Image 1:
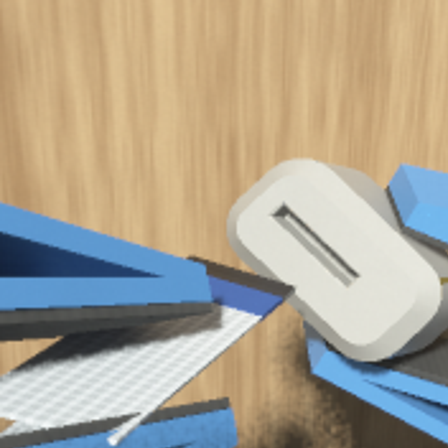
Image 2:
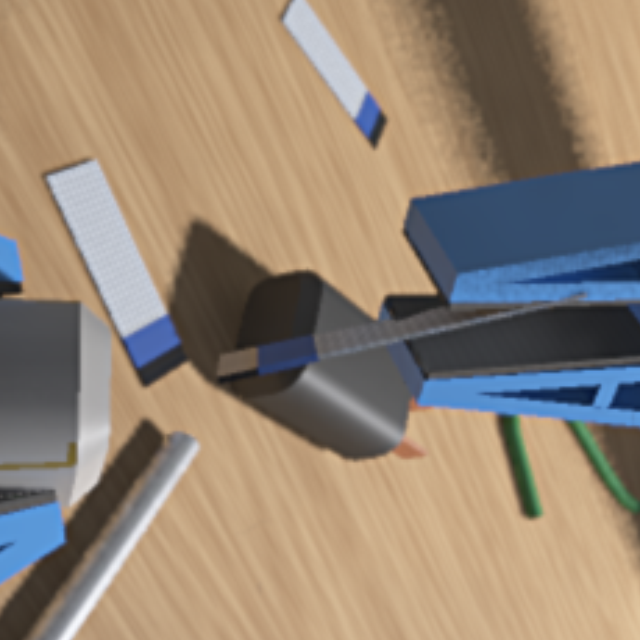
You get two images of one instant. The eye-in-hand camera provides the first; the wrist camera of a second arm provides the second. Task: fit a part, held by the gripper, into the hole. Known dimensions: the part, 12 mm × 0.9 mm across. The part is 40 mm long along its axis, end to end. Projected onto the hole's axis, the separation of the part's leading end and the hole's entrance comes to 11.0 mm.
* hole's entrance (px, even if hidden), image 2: (101, 416)
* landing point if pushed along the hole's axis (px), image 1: (285, 273)
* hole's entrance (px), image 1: (314, 246)
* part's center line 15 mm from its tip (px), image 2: (362, 336)
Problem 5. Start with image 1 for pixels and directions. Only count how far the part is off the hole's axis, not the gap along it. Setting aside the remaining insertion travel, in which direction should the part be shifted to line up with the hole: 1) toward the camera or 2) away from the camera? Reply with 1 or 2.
1
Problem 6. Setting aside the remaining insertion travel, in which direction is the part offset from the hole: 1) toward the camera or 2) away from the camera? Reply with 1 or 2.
2
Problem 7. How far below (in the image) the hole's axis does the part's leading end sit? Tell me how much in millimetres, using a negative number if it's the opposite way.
3.7
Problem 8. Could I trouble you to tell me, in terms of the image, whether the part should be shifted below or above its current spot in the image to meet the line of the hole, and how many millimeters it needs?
Above, 3.7 mm
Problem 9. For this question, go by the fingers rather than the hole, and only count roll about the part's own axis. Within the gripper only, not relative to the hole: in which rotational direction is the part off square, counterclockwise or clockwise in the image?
Clockwise
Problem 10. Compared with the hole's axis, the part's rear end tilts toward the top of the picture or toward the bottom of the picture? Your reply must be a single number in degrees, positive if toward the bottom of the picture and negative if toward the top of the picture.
19
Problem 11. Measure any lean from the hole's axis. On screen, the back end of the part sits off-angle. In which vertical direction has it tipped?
Down
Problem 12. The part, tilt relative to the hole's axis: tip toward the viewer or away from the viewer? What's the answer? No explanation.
away
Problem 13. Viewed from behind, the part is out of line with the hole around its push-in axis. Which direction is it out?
Counterclockwise
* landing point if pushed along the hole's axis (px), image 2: (102, 368)
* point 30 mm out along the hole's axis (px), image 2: (400, 412)
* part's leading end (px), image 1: (243, 274)
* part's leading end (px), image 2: (219, 369)
